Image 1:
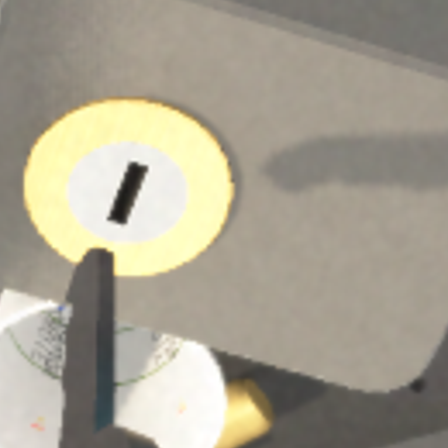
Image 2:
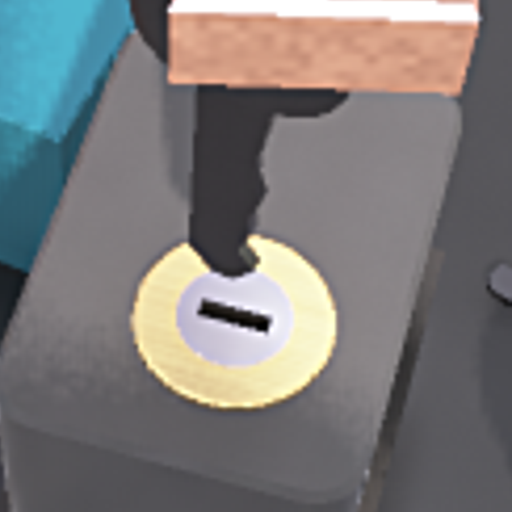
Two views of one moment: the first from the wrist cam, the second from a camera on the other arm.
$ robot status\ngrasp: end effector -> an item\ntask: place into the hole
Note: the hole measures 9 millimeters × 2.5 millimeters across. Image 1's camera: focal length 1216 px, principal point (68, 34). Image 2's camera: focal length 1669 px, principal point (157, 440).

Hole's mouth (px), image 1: (127, 193)
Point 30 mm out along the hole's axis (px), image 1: (121, 365)
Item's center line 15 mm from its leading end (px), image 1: (86, 356)
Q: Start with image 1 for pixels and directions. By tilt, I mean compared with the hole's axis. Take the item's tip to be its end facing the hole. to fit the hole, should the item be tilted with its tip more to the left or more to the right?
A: right
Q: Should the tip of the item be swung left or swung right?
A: It should be swung right.
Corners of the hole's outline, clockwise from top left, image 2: (202, 298), (272, 317), (267, 333), (196, 315)
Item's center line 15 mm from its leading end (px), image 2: (232, 186)
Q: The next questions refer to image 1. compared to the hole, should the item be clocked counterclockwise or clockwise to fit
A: counterclockwise
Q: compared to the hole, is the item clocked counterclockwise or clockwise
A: clockwise
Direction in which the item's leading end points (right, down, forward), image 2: [-0.01, 0.48, 0.88]
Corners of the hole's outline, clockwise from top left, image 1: (129, 160), (149, 166), (125, 225), (106, 220)
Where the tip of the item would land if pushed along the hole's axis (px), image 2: (218, 342)
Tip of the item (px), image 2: (225, 268)
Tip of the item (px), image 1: (89, 261)
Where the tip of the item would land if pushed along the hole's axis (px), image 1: (95, 177)
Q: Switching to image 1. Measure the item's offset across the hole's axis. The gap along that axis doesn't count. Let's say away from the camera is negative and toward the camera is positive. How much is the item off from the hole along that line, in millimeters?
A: +1.9 mm
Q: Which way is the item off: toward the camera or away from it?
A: Toward the camera, 1.9 mm.
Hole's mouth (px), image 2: (234, 316)
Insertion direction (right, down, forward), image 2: [-0.01, 0.46, 0.89]
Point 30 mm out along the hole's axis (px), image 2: (249, 168)
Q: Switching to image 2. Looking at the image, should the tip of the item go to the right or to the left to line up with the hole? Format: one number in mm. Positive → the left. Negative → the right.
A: -1.6
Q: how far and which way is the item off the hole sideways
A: 1.6 mm left
